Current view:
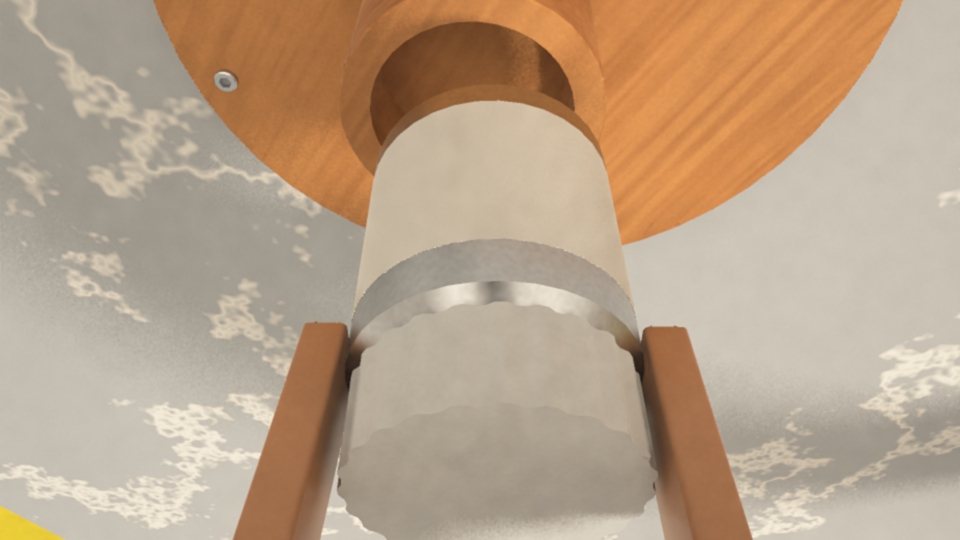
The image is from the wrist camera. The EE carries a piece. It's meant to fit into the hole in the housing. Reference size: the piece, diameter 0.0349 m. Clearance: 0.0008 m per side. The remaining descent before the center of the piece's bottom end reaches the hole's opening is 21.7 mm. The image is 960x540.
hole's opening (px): (472, 117)
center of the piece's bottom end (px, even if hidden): (490, 176)
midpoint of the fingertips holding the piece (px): (494, 350)
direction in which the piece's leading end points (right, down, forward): [0.00, -0.71, 0.70]
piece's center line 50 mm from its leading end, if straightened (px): (484, 470)
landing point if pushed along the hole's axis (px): (491, 98)
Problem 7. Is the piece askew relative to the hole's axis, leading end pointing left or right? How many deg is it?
left, 1°
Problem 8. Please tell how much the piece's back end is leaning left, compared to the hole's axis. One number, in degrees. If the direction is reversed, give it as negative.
-1
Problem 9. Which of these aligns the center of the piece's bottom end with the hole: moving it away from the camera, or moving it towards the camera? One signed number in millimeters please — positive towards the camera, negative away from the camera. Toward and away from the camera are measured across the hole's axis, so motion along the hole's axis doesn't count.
-4.0
